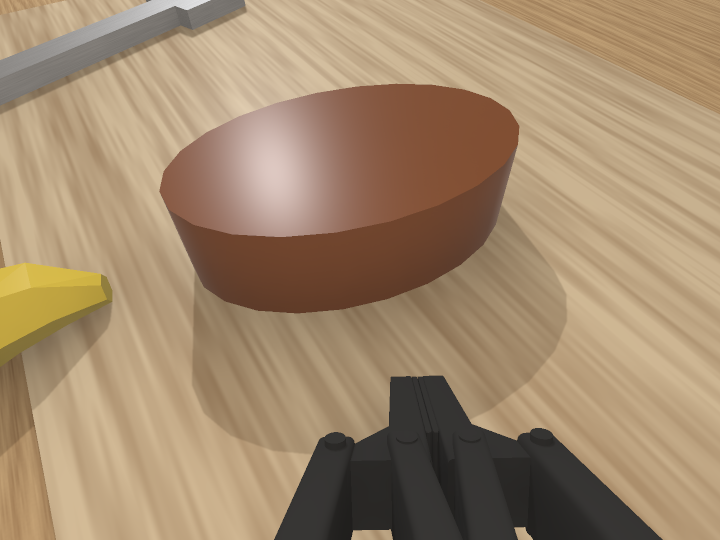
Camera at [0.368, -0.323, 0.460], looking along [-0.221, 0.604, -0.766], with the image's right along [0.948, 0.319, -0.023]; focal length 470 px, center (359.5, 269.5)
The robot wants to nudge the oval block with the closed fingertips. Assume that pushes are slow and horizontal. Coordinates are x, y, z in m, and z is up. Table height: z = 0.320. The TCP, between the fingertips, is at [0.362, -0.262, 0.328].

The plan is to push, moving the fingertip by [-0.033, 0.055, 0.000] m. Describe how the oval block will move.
It slides along with almost no turn.

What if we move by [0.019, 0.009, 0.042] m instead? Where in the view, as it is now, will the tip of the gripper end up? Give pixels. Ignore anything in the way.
[520, 310]

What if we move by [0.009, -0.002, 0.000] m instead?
[446, 419]
